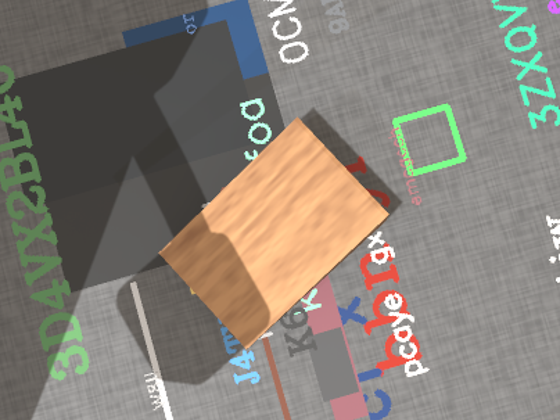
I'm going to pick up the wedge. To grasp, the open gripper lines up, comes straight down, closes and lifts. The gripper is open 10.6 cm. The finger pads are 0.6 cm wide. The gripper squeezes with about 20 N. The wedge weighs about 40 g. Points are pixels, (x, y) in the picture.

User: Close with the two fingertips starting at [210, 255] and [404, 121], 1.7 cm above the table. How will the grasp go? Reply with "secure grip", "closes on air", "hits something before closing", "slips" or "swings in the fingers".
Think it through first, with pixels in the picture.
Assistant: Way in: clear.
The fingers overlap it by 0.6 cm from their tips.
They meet a corner or a slope.
That's too steep for friction to hold.
Answer: slips
